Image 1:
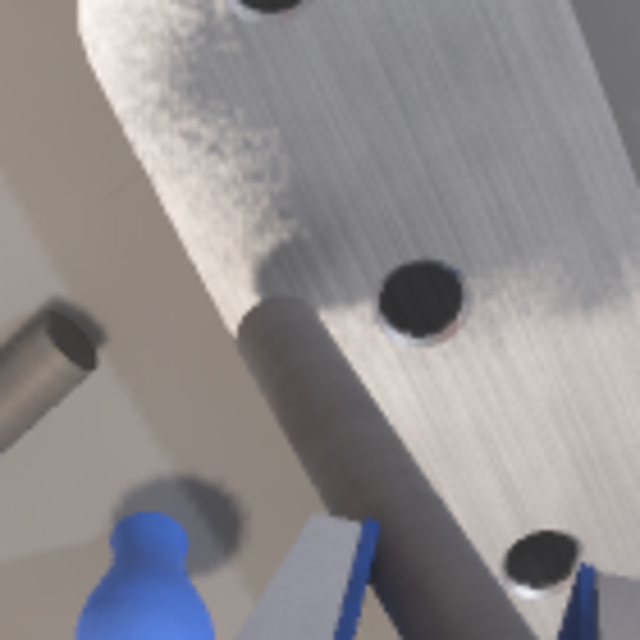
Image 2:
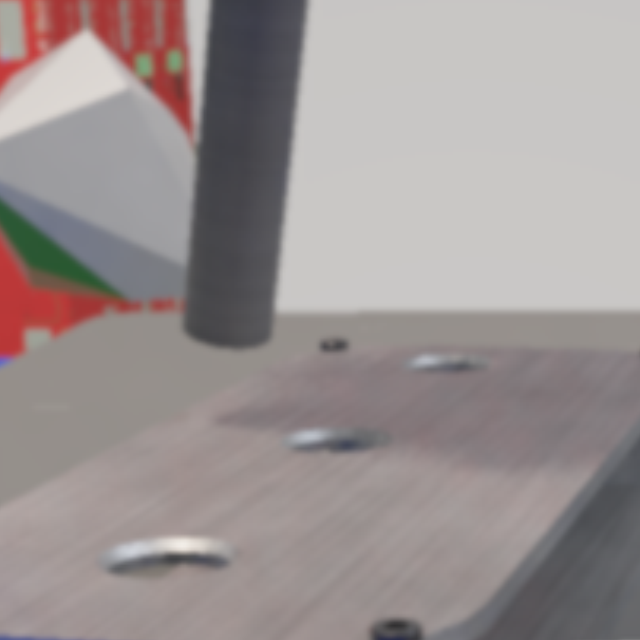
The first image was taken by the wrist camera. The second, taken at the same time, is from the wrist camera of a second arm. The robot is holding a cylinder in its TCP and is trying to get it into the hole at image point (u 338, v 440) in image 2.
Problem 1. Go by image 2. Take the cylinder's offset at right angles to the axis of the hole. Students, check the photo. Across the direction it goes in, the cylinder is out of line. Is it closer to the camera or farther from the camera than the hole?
Farther
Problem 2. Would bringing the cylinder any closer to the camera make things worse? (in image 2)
No
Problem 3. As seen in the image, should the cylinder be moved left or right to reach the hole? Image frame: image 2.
Right
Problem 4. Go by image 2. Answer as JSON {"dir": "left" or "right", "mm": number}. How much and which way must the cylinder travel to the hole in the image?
{"dir": "right", "mm": 14.7}
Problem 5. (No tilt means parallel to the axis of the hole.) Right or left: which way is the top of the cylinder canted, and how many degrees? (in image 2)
Right, 9 degrees
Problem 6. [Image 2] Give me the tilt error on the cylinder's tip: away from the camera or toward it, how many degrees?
Away from the camera, 14°
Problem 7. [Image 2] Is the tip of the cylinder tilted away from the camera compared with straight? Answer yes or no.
yes
